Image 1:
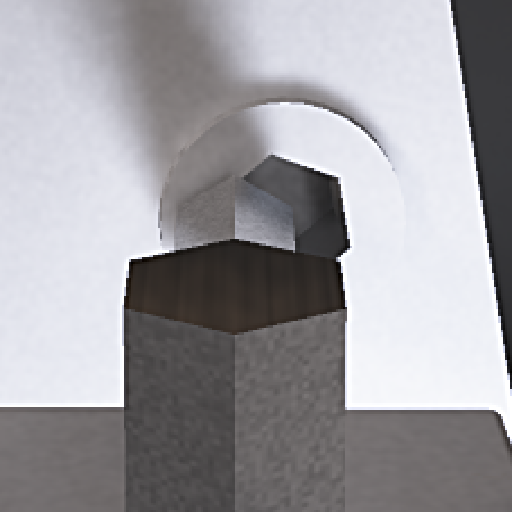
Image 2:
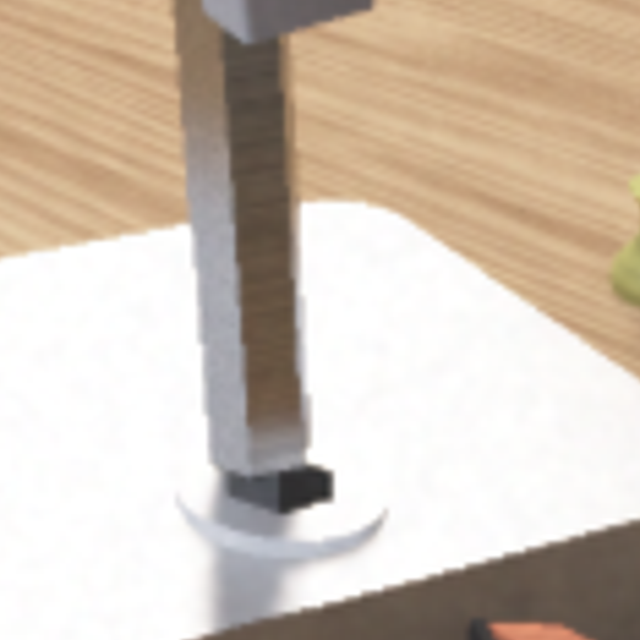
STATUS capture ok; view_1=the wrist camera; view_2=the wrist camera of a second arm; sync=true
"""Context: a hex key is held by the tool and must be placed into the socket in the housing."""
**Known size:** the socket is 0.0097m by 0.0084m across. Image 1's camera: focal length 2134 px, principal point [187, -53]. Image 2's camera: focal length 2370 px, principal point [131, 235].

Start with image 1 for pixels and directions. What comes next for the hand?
Tilt the hex key's rear end 5° to the right and 4° toward the viewer, pivoting on its tip. Turn it 9° anticlockwise, as seen from its rear end. Move the hex key 3 mm to the right. Then slide it straight in.
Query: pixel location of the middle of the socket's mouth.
[283, 224]
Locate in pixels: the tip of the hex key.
[234, 235]
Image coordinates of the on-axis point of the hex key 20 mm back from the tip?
[234, 360]
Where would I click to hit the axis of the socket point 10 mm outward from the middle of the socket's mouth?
[297, 266]
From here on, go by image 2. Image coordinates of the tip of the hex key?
[260, 456]
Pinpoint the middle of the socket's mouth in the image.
[282, 482]
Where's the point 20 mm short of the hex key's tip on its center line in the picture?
[245, 219]
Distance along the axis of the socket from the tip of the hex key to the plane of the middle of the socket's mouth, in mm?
1 mm
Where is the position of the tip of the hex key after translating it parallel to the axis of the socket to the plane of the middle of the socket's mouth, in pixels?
[260, 462]
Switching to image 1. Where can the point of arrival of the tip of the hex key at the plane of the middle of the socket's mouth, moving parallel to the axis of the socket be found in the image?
[234, 233]
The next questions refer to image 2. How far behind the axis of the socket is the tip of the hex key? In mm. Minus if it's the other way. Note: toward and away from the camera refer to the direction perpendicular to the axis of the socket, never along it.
3
